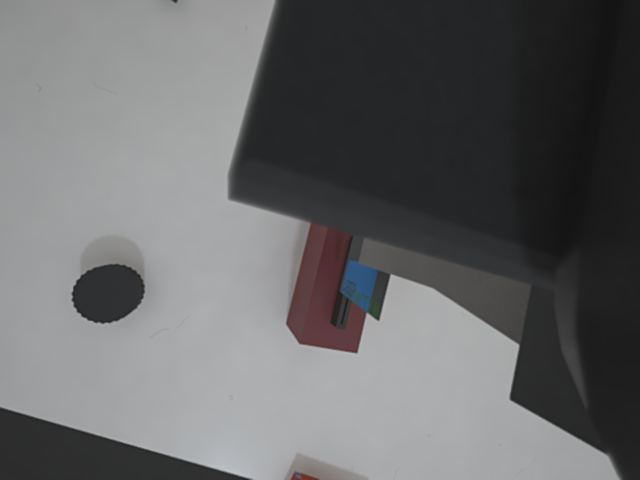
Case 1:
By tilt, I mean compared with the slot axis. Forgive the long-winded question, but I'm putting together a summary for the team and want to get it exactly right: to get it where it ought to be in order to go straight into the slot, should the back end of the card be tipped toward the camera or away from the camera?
Away

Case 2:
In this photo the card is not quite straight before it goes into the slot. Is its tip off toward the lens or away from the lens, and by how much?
Away from the lens, 11°

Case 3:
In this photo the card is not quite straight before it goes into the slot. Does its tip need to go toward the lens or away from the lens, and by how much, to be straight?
Toward the lens, 11°

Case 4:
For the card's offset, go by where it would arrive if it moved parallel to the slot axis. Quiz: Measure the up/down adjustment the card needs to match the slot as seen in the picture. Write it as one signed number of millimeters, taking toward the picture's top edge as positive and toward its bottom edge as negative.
-20.6 mm

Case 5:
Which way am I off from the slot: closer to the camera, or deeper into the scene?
Closer to the camera.

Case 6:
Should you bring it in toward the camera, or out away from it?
Out away from it
